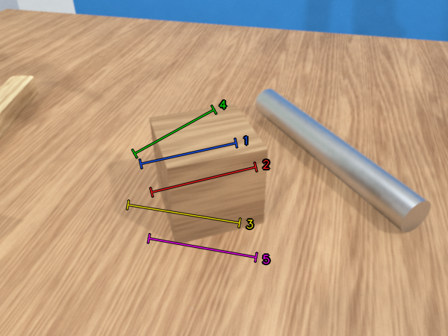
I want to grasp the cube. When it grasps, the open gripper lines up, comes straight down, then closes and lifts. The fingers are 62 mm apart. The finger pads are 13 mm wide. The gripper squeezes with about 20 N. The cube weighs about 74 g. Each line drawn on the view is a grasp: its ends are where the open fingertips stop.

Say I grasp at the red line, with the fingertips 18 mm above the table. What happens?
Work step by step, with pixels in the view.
Open fingertips: (151, 192) and (255, 167)
Way in: clear.
The fingers overlap it by 32 mm from their tips.
Width at the pads: 50 mm
Once gripped, the pads press on it head-on.
Weight: about 74 g
Center of mass: (206, 170), 2 mm horizontally from the middle of where it's gripped
The pads can hold that.
Answer: It's held firmly, and lifts cleanly.
